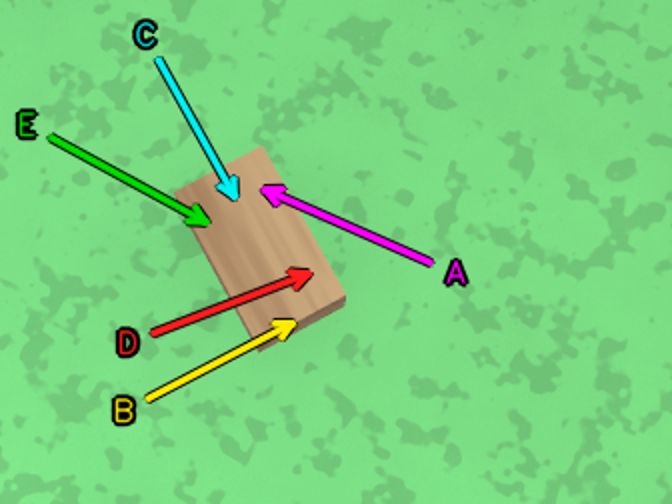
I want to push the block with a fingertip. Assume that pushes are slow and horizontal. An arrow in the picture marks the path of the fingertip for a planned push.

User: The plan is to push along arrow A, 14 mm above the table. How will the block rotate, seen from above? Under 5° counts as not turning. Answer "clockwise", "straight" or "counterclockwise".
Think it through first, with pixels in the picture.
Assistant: The push goes from (430, 262) to (265, 189).
In the picture, it goes mostly left.
The center of mass is at (260, 249).
The push's line passes above the center of mass.
Pushing left, above the center of mass, turns it counterclockwise.
Answer: counterclockwise
